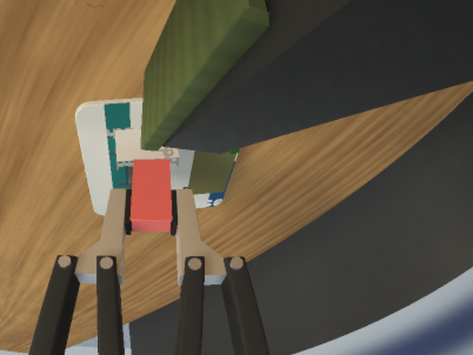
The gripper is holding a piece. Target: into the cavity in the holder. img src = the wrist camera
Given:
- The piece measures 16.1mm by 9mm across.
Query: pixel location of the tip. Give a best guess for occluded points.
(151, 165)
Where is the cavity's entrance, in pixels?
(147, 175)
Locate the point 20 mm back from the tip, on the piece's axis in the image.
(151, 201)
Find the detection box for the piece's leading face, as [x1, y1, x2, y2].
[134, 159, 168, 171]
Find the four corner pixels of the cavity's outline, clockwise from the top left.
(127, 167), (168, 165), (167, 181), (128, 184)
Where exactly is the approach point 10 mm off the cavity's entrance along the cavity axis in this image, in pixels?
(150, 190)
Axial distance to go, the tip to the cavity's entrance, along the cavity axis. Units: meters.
0.0072 m
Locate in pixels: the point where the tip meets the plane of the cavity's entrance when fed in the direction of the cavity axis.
(149, 154)
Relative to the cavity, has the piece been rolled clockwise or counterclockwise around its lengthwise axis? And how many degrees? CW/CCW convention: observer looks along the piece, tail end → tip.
1° counterclockwise
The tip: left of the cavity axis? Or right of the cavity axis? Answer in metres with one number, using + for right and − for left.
0.0024
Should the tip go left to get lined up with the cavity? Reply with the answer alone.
yes
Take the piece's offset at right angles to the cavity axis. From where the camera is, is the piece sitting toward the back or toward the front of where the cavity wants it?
front
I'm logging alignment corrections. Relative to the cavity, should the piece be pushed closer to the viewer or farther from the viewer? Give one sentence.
It should be pushed farther from the viewer.
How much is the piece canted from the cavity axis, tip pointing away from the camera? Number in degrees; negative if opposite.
1
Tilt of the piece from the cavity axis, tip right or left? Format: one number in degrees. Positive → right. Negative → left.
7
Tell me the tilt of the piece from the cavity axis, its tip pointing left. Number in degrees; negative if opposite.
-7
